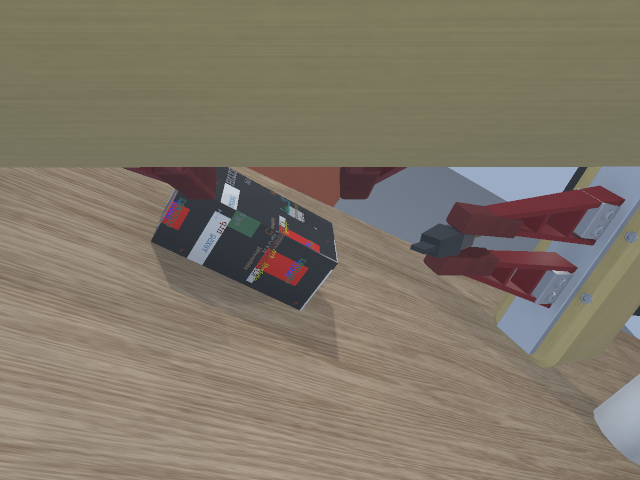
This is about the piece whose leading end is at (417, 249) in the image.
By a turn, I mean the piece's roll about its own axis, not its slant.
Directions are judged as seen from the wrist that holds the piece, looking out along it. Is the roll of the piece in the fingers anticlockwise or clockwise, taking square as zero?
Clockwise
